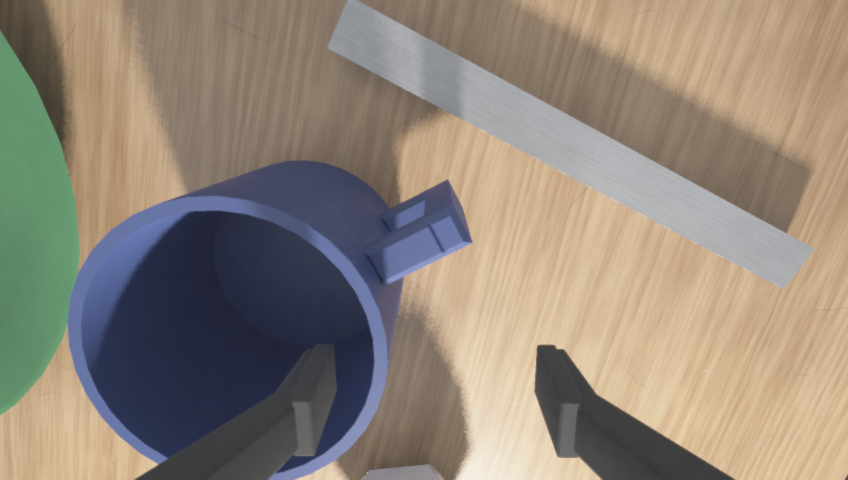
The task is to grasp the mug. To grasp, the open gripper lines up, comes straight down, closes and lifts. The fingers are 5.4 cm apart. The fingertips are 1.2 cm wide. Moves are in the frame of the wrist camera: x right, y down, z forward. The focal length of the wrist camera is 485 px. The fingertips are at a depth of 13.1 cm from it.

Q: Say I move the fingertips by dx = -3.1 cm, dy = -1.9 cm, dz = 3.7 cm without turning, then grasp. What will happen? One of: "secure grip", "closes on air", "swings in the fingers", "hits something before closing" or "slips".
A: secure grip

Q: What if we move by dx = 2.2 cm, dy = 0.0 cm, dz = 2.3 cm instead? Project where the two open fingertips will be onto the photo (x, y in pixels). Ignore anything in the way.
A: (418, 348) and (588, 349)

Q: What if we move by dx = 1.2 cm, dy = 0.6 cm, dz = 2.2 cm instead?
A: (385, 369) and (557, 370)

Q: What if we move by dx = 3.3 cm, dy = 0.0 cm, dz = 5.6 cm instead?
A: (448, 329) and (588, 329)

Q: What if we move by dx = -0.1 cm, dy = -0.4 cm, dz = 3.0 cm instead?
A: (347, 332) and (509, 333)

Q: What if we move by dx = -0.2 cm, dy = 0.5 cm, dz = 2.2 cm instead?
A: (342, 364) and (512, 365)

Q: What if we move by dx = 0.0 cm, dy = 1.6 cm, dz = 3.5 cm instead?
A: (354, 386) and (511, 387)

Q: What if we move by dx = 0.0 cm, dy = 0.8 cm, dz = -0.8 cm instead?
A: (330, 407) and (542, 409)
